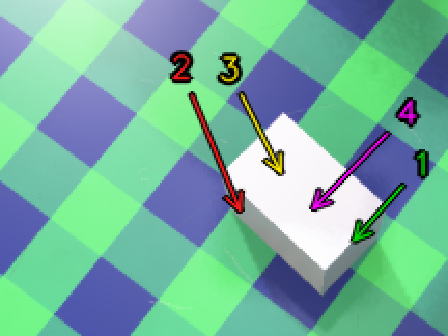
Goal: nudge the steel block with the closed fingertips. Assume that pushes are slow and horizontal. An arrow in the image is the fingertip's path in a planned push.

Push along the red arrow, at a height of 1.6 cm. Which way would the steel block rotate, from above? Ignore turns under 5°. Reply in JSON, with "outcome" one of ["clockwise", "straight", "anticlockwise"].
{"outcome": "anticlockwise"}
